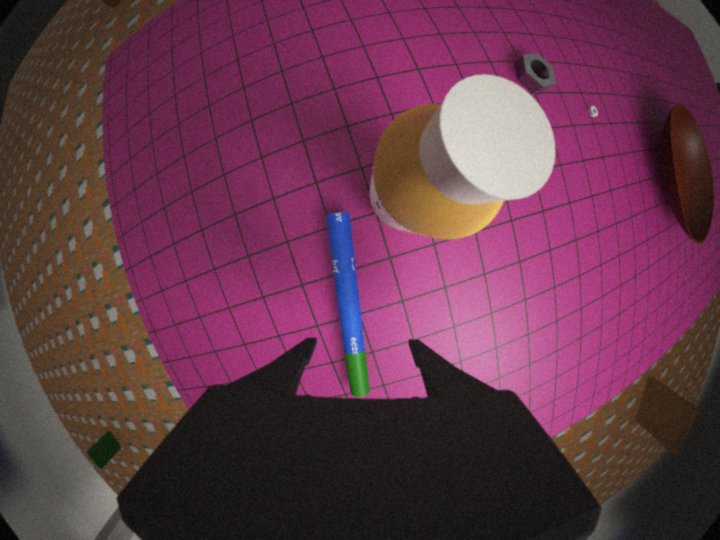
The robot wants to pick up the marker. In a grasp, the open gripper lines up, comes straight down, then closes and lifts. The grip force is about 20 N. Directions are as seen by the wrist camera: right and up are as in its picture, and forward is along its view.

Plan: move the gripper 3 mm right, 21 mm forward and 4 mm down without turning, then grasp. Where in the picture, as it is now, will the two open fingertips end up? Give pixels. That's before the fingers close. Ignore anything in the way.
(325, 337) and (406, 338)

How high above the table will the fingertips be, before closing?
20 mm

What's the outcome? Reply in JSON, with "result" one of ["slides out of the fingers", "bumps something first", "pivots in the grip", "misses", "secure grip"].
{"result": "misses"}

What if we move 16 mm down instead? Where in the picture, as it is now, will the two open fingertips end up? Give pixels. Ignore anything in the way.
(317, 363) and (407, 365)

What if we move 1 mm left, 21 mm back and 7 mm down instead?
(309, 361) and (412, 363)

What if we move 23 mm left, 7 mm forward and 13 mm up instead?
(283, 316) and (370, 319)

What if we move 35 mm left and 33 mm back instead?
(243, 352) and (350, 359)

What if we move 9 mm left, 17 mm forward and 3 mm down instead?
(309, 337) and (391, 339)
